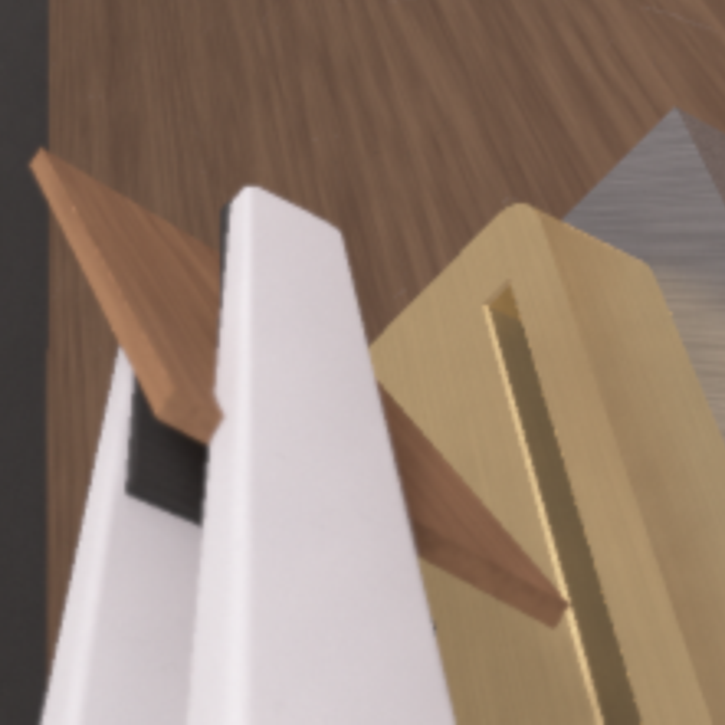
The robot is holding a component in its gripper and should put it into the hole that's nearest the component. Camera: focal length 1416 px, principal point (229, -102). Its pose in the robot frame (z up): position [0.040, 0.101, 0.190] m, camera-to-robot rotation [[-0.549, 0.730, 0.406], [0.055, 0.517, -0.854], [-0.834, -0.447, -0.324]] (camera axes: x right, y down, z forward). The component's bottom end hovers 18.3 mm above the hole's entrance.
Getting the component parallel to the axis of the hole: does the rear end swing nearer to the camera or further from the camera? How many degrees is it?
1° further

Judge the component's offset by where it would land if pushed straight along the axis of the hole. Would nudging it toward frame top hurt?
Yes

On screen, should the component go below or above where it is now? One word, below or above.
below

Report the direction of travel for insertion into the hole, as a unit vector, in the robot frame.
[0.00, 0.00, -1.00]

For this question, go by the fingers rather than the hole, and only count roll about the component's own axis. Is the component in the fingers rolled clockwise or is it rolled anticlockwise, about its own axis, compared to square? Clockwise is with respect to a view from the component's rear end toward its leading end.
anticlockwise

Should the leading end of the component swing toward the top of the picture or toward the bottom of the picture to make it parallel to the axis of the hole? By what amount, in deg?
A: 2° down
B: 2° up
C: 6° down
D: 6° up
D

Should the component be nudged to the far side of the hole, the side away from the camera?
No

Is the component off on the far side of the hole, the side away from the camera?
Yes

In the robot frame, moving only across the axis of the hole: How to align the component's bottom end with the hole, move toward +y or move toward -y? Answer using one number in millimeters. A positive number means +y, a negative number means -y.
+6.3

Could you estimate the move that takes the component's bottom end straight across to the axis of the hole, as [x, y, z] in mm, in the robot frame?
[-2.9, 6.3, 0.0]

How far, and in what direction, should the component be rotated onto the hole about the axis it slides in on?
27 degrees clockwise

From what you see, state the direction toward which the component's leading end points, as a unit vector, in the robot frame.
[0.09, 0.05, -0.99]

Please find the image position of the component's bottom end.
(415, 440)

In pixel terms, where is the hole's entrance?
(561, 520)

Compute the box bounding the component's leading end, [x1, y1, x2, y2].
[309, 312, 570, 629]

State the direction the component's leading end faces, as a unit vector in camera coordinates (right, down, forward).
[0.78, 0.54, 0.31]

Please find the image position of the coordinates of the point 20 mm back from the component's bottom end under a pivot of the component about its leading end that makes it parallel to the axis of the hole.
(276, 383)

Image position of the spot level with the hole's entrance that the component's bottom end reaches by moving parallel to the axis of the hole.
(532, 488)

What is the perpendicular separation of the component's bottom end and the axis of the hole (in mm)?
6.9
